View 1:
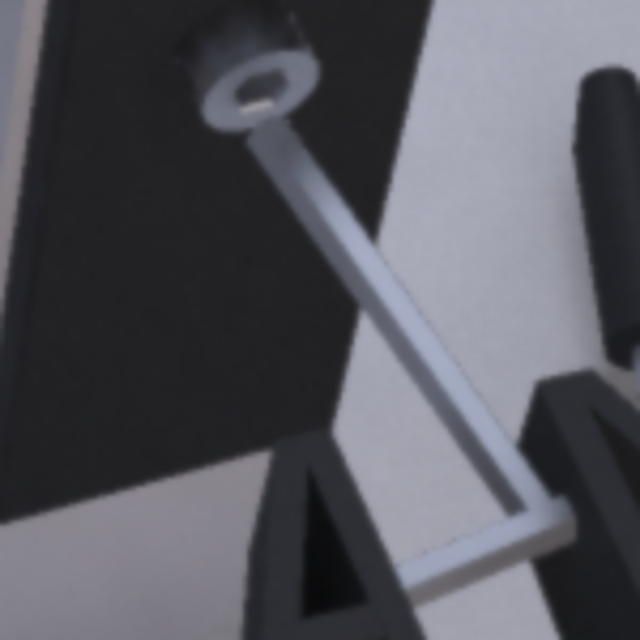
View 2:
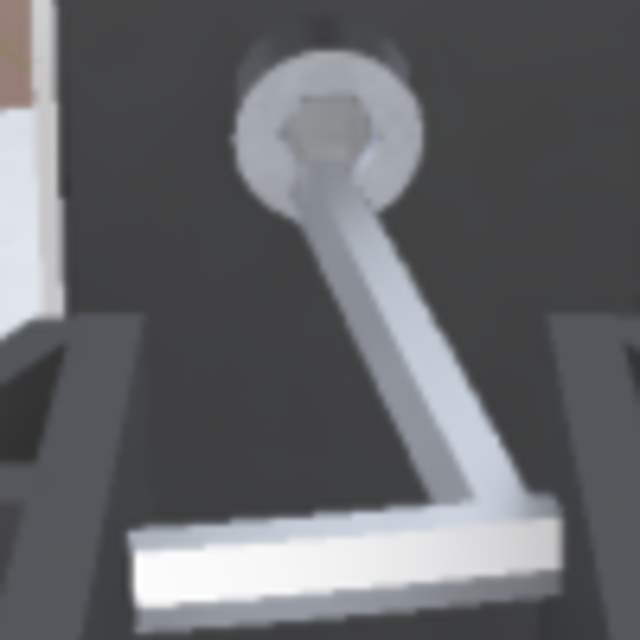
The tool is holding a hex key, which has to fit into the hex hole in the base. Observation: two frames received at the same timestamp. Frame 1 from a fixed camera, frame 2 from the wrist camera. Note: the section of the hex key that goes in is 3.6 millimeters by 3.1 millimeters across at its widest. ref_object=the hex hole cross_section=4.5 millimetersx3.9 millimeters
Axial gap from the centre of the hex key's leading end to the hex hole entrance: 2.3 mm
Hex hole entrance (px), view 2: (328, 138)
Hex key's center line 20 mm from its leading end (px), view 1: (408, 334)
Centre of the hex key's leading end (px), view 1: (266, 130)
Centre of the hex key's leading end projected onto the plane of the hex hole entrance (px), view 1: (253, 105)
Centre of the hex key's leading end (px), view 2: (323, 189)
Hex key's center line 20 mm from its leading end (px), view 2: (407, 353)
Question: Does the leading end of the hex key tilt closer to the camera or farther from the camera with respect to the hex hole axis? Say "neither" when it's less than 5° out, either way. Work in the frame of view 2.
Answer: neither
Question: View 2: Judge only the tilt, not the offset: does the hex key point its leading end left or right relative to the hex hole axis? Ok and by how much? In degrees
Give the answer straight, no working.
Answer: 7° left
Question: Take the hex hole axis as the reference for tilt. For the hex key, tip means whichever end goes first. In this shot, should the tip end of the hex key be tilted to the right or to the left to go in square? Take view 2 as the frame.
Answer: It should be tilted to the right.
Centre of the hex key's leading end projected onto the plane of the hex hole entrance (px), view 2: (321, 171)
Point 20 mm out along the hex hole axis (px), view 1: (369, 311)
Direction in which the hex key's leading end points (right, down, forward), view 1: [-0.45, -0.71, 0.54]
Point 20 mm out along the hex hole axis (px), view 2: (350, 314)
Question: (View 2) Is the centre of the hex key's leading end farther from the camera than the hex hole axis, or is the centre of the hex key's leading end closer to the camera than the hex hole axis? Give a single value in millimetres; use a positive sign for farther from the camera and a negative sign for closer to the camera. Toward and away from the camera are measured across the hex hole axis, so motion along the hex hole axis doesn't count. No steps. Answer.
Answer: +1.6
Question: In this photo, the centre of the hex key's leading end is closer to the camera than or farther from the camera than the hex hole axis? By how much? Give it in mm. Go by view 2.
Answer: 1.6 mm farther
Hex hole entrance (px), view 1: (260, 91)
